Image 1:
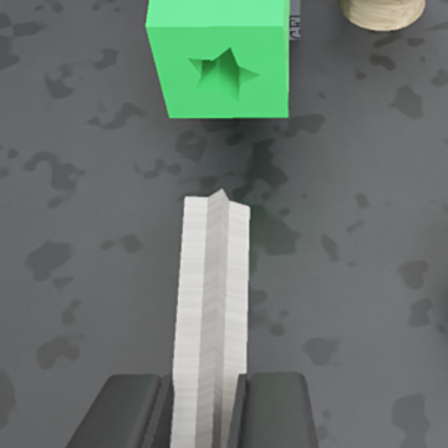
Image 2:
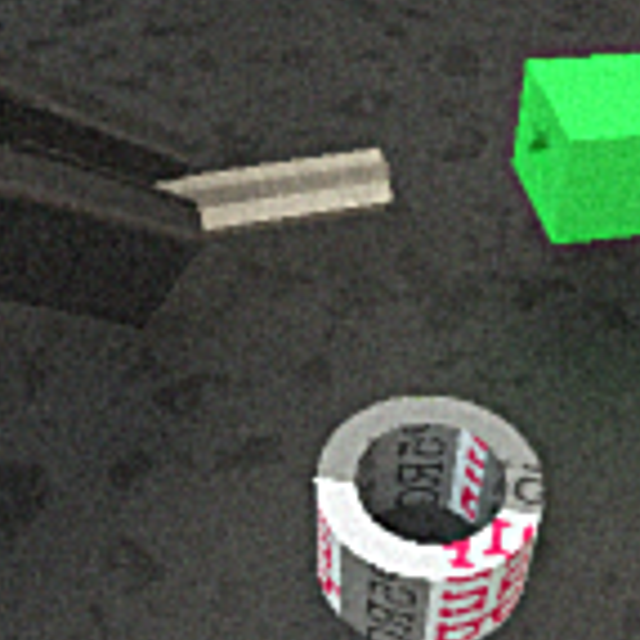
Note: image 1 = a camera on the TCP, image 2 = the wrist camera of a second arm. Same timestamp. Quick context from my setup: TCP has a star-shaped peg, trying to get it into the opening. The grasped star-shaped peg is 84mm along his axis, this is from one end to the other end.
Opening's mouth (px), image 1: (222, 75)
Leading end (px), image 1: (215, 206)
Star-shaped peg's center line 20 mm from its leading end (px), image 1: (211, 303)
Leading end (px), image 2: (385, 180)
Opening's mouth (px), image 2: (540, 152)
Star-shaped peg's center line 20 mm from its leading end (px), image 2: (278, 195)
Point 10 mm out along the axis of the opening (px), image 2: (489, 157)
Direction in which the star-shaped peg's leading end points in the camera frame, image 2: [0.97, -0.18, 0.18]
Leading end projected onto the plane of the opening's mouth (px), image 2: (538, 163)
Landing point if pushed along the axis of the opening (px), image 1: (223, 85)
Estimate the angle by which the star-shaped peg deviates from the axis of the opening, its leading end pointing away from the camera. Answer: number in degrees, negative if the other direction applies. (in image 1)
-0.9
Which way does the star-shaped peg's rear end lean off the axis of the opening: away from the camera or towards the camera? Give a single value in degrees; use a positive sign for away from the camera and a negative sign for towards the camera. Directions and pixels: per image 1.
0.9
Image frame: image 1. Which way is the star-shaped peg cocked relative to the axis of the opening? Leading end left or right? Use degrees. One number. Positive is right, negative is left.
-0.9
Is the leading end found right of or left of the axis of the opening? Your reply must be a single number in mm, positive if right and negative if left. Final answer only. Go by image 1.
0.4
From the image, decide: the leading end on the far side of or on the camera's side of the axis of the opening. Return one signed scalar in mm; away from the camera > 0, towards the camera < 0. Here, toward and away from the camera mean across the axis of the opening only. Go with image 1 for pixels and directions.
2.7
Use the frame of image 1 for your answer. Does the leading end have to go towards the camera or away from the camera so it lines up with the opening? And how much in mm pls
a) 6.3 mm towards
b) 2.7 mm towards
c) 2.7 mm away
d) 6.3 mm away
b
